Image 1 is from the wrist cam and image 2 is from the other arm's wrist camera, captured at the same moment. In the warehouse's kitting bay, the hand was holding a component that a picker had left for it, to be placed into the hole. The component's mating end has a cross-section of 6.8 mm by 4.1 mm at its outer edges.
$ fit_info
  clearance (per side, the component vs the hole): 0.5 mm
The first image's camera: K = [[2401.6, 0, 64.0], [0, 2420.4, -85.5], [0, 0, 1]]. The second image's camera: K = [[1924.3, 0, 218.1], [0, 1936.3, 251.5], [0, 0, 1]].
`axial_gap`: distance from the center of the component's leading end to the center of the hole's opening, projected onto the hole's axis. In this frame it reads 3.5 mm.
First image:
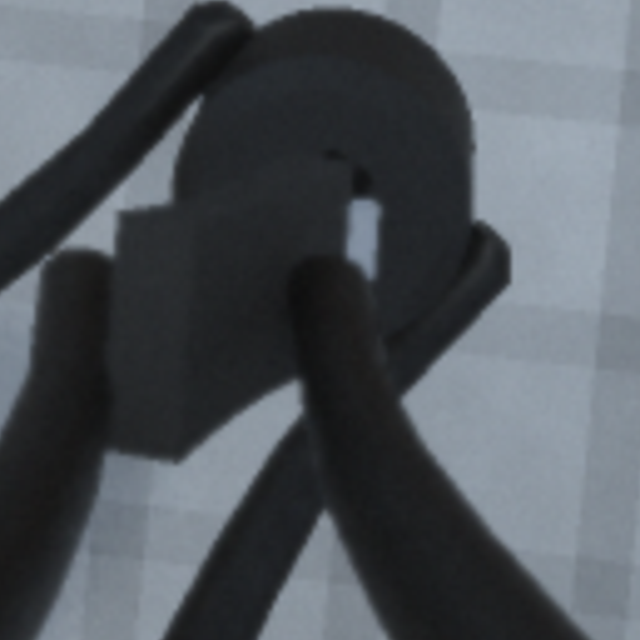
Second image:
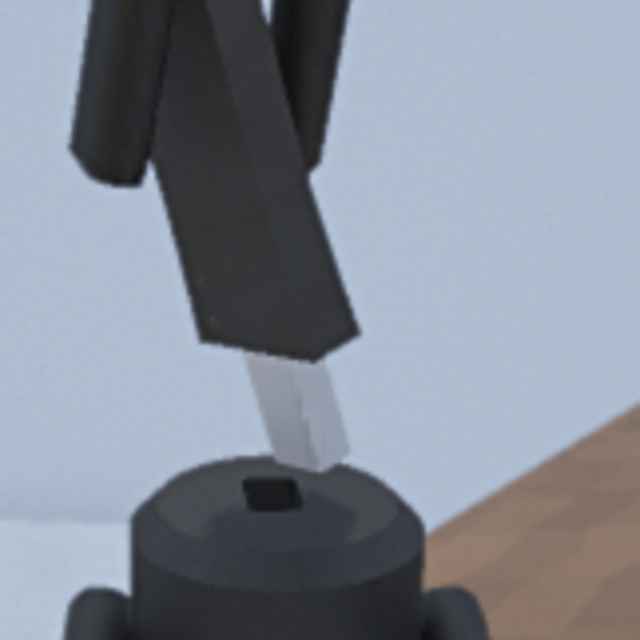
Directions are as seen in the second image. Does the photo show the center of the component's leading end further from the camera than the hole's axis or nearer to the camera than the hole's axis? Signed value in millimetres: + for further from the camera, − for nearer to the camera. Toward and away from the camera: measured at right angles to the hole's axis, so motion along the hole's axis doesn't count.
-0.1
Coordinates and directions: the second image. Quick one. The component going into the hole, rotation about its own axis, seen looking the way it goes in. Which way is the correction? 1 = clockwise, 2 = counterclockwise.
1
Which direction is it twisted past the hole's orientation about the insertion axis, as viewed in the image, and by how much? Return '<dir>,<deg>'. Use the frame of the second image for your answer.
counterclockwise,34
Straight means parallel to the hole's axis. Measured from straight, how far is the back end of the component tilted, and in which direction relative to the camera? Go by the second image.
2°, toward the camera
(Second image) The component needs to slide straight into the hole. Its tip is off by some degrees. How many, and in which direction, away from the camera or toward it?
2 degrees, away from the camera.
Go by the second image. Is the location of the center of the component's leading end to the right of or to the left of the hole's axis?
Right
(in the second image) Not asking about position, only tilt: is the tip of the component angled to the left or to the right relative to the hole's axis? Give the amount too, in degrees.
Right, 16°
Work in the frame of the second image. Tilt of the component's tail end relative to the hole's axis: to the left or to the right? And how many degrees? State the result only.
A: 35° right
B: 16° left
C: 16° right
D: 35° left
B
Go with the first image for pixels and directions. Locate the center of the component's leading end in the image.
(354, 238)
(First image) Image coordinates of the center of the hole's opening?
(327, 196)
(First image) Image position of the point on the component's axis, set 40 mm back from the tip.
(189, 317)
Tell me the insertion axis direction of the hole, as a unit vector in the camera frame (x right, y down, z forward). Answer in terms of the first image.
[0.17, -0.18, 0.97]
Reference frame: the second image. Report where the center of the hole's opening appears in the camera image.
(273, 493)
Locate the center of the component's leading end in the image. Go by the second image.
(313, 457)
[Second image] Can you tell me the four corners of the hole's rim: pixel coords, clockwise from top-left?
(241, 477), (295, 475), (306, 509), (249, 511)
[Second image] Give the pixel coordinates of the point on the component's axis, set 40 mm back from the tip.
(185, 27)
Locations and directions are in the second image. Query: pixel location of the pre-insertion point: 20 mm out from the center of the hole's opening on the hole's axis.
(275, 277)
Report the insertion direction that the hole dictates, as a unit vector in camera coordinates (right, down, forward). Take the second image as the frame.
[0.00, 0.96, 0.27]
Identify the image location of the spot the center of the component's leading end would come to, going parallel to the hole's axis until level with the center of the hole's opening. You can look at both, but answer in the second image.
(312, 494)
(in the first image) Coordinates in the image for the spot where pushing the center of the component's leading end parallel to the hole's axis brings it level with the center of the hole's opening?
(356, 225)
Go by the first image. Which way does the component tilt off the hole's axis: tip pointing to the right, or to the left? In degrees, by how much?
Right, 15°
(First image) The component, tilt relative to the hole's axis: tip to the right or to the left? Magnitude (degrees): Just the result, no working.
Right, 15°
